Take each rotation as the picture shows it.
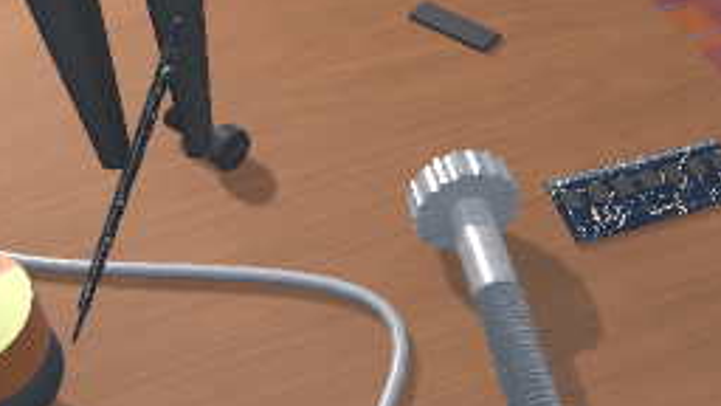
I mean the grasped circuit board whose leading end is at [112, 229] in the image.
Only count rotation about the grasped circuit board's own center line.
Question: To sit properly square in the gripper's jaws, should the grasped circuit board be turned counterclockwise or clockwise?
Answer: counterclockwise
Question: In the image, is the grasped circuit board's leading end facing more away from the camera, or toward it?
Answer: toward
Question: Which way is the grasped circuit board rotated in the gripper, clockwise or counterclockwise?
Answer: clockwise
